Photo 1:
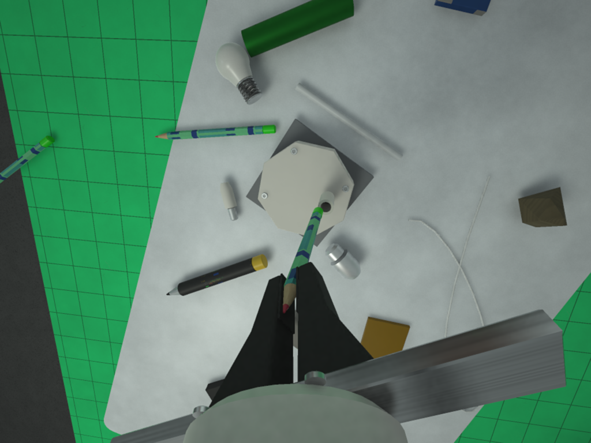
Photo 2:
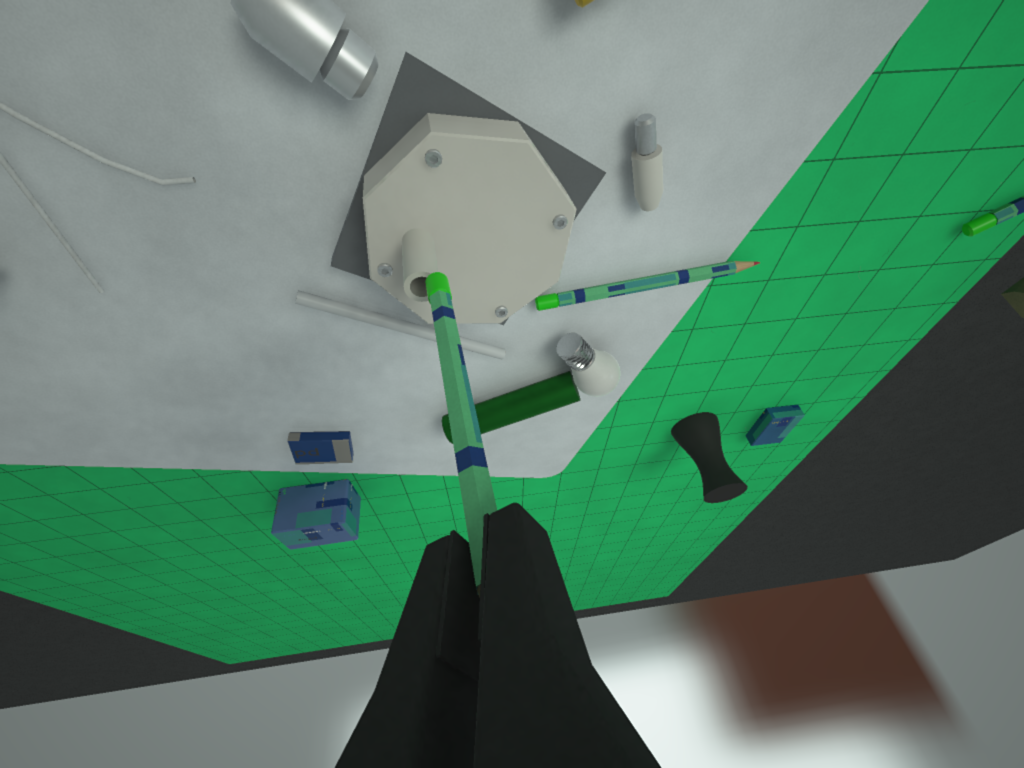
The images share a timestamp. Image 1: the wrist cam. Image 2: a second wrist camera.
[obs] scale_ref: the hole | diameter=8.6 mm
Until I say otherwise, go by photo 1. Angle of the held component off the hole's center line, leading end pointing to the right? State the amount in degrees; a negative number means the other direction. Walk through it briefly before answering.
Leading end at [318, 211]
50 mm back along its center line: [309, 236]
If it were straight, that would be at [312, 234]
The difference has a component of 2.1 px to the left
At about 1.6 px/mm, that's 2.1 / 1.6 = 1.3 mm
Its rear end leans asin(1.3 / 50) = 1° that way, so its leading end points to the right
Final answer: 1
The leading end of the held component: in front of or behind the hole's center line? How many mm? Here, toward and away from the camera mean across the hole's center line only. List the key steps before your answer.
Photo 1: leading end at [318, 211], hole at [325, 207]
Photo 2: leading end at [436, 280], hole at [422, 287]
Let g be the gap along the axis, d the offset away from photo 1's camera, and s the offset to the right in photo 1
s ≈ -5.1 mm
In photo 1 it looks 4.3 mm out along the axis: 0.28 g + 0.96 d + 0.04 s = 4.3
In photo 2 it looks -2.0 mm out along the axis: 0.57 g - 0.82 d - 0.04 s = -2.0
Solving: g = 2.0 mm, d = 4.1 mm
Final answer: behind, 4.1 mm
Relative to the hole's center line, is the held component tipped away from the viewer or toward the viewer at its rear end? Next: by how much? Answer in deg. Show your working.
If it were straight, the held component would be seen about 17° from end-on
It's seen about 19° from end-on
Its rear end leans 19 - 17 = 2° away from the viewer, so its leading end points toward the viewer
Final answer: away, 2 deg
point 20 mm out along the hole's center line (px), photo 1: [324, 214]
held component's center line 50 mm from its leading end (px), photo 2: [455, 377]
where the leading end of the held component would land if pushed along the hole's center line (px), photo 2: [436, 277]
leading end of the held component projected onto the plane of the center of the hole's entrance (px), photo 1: [318, 210]
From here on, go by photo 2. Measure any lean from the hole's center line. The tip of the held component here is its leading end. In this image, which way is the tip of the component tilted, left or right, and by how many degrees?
Left, 2 degrees
